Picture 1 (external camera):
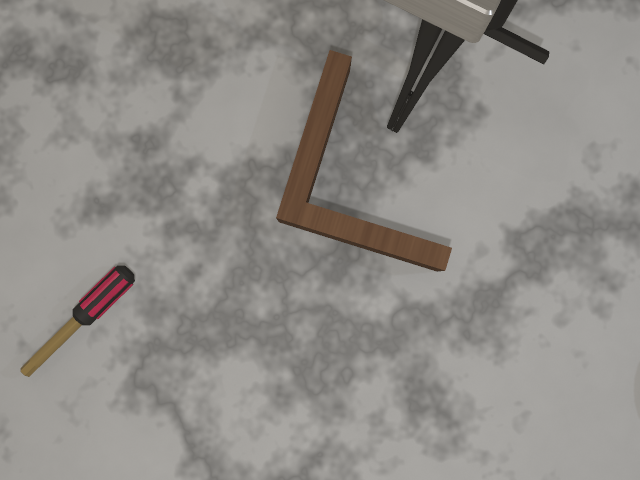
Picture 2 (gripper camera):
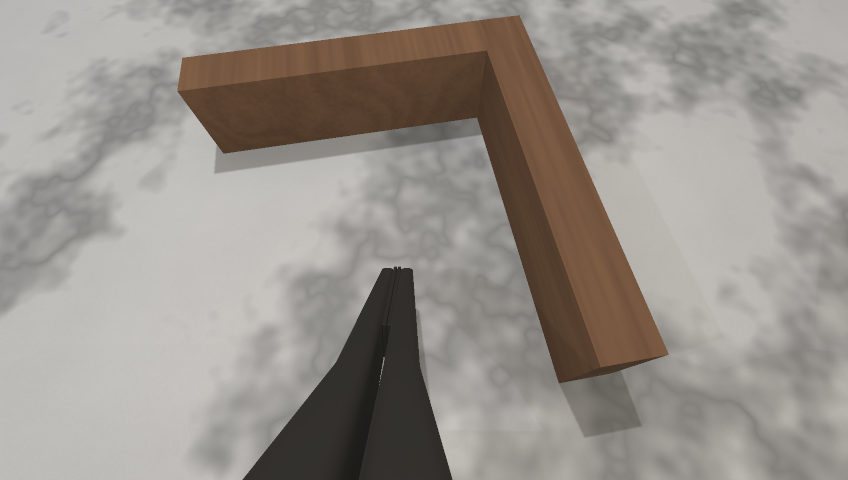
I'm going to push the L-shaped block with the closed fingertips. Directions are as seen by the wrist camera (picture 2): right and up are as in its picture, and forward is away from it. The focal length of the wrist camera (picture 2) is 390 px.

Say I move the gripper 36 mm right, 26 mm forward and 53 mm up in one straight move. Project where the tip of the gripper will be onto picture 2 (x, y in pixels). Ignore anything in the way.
(500, 127)

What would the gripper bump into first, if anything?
The L-shaped block

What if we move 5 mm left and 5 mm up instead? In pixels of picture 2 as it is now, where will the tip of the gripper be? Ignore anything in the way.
(381, 261)
